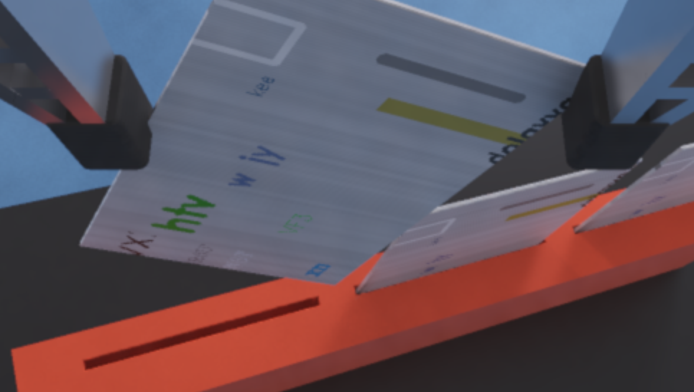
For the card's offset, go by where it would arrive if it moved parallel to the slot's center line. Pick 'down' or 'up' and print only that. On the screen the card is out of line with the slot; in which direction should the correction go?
down

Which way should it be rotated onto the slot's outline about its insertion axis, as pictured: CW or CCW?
CCW

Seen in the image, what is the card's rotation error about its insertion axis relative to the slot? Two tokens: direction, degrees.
clockwise 18

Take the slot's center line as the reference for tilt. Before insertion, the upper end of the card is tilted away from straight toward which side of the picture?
Right

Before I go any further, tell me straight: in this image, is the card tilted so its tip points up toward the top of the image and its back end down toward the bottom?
No
